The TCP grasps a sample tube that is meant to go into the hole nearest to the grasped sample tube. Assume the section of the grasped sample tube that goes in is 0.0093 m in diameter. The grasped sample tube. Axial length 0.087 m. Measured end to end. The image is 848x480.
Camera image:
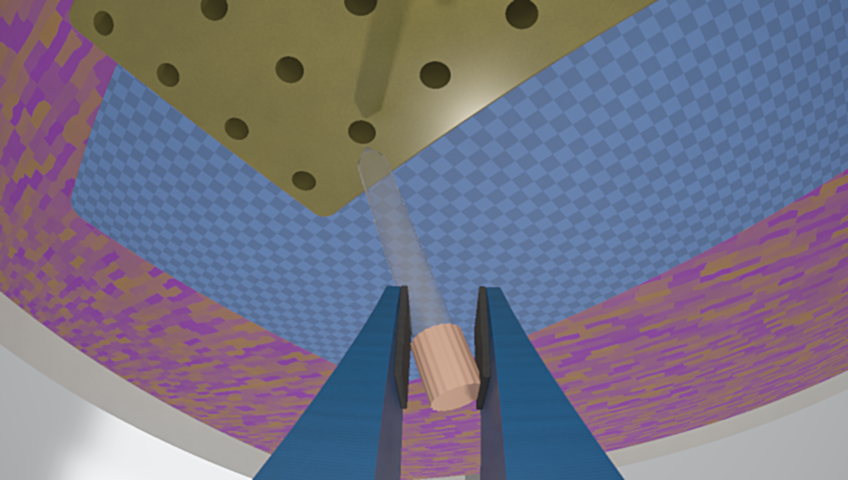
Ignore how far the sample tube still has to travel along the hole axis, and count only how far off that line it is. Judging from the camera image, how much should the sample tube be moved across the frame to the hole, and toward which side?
3 mm toward the left
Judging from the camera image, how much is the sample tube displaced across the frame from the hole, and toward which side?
3 mm toward the right
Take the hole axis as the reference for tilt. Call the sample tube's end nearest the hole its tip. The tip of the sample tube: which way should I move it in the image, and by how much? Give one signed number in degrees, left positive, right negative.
-18.0°
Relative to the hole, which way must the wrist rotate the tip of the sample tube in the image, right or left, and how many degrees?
Right, 18.0 degrees
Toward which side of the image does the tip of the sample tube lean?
Left
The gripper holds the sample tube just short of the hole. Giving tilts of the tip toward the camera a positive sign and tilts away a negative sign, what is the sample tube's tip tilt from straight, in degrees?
-6.1°
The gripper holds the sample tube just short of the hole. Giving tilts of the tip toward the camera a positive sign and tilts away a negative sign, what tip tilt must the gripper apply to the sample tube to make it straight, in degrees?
+6.1°
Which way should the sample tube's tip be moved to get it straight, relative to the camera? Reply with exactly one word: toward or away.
toward
